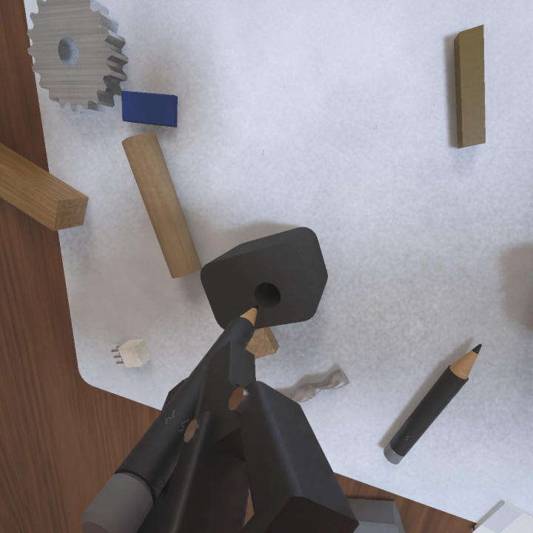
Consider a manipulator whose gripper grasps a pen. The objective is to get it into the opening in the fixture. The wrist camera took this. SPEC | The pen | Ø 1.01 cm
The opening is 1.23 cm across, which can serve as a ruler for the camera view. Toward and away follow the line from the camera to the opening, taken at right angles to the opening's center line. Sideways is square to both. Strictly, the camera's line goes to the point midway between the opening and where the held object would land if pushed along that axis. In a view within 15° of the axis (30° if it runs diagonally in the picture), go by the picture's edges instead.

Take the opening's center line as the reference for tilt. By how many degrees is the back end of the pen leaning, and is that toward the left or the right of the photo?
3°, toward the right.

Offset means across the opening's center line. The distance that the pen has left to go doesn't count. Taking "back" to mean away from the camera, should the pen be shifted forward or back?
forward

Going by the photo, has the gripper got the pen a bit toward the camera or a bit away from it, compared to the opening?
A bit away from the camera, 5 mm.

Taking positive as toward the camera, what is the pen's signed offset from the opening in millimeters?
-5 mm
